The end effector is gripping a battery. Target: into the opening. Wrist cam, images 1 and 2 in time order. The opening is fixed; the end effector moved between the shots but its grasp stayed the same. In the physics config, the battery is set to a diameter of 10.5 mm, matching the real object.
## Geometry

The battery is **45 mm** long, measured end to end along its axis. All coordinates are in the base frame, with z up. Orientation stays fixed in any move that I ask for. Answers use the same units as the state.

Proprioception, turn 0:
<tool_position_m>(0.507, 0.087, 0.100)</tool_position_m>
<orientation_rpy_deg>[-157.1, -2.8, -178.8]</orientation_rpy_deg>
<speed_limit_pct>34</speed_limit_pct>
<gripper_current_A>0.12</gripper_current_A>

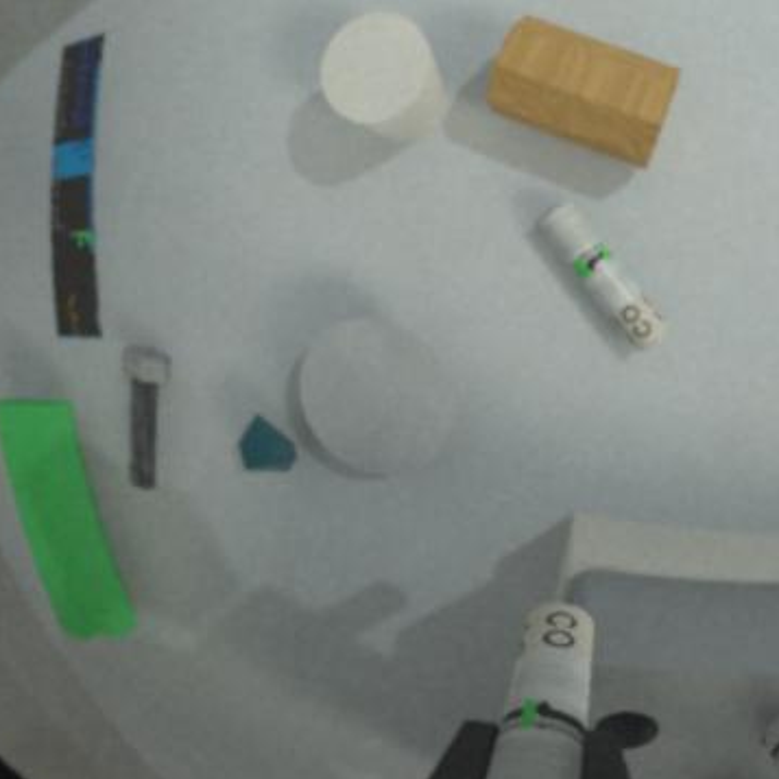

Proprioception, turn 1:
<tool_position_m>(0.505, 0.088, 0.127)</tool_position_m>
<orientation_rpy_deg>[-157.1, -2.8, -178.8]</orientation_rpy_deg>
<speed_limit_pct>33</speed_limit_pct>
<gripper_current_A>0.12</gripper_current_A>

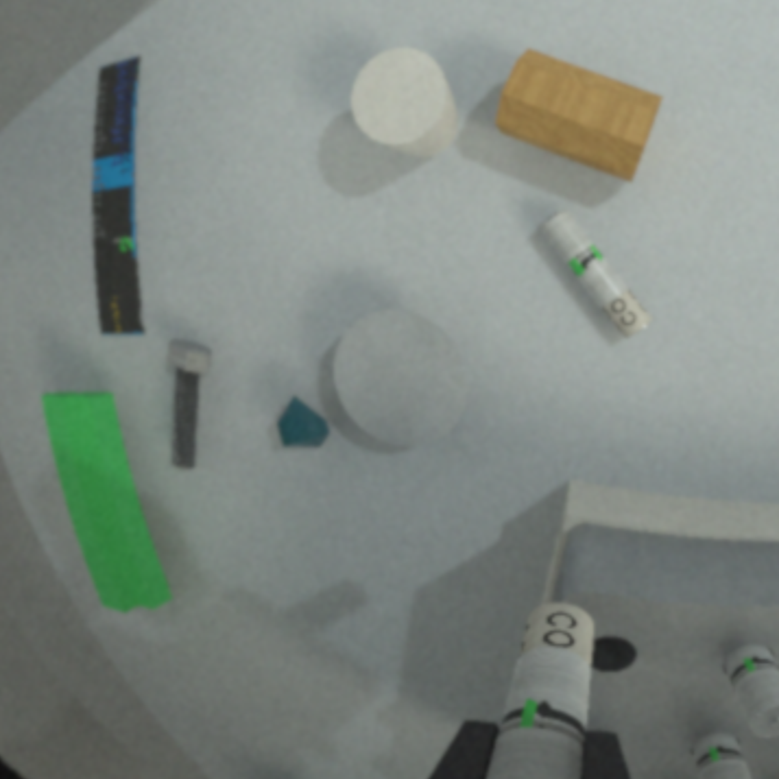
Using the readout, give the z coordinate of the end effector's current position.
0.127 m
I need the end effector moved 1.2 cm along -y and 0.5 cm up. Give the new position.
(0.505, 0.076, 0.132)
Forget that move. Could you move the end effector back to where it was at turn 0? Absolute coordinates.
(0.507, 0.087, 0.100)
